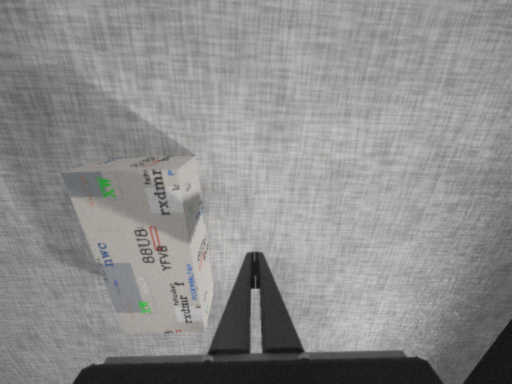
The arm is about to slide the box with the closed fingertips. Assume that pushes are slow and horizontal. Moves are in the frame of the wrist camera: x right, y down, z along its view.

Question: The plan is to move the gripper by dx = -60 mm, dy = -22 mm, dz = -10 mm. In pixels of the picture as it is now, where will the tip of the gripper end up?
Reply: (163, 226)

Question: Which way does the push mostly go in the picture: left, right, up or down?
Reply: left

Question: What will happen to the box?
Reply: It slides, and turns counterclockwise by about 20° (seen from above).
